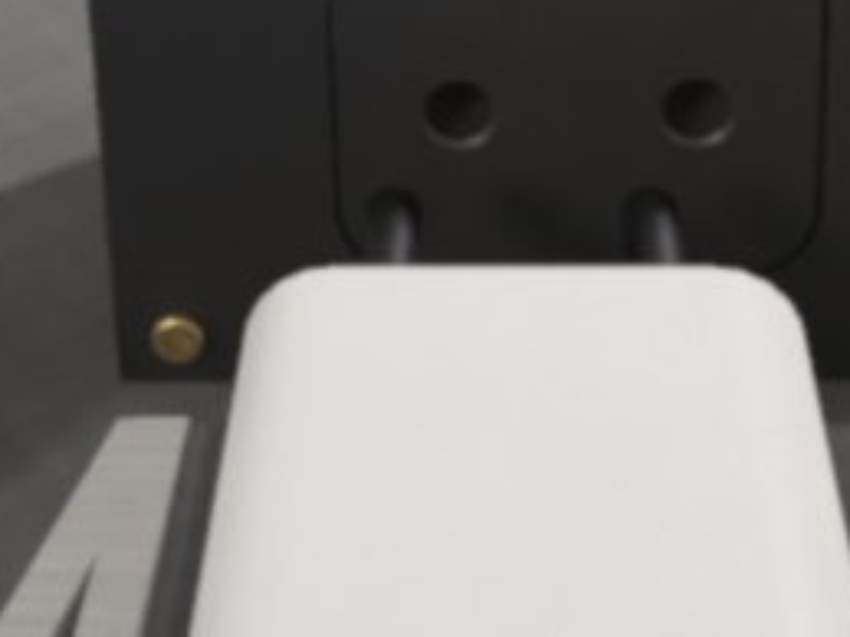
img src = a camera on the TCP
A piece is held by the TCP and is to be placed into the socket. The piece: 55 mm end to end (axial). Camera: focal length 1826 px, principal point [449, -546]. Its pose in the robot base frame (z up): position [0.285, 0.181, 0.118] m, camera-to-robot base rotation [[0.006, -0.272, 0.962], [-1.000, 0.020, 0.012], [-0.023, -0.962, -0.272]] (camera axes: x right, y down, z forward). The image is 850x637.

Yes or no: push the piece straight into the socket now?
No. Shift the piece 4.7 mm right. Then push it straight in.
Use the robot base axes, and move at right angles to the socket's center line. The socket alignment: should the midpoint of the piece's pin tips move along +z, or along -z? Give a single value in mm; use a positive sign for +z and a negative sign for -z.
0.5
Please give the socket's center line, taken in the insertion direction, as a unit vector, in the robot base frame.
[1.00, -0.01, 0.00]
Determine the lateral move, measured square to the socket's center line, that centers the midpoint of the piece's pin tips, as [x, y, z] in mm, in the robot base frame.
[-0.1, -4.7, 0.5]
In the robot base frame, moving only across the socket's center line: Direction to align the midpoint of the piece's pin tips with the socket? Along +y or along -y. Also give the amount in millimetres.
-y, 4.7 mm
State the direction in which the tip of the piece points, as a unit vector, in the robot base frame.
[1.00, -0.02, 0.00]
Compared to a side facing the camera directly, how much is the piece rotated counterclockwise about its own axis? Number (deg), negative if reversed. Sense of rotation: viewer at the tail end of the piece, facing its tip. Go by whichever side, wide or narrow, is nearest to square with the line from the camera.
0
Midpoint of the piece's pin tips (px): [521, 206]
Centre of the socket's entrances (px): [577, 113]
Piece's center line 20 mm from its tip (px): [524, 415]
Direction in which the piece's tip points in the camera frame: [0.03, -0.27, 0.96]
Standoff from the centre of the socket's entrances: 10.4 mm
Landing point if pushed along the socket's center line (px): [519, 119]
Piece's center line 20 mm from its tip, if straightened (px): [526, 415]
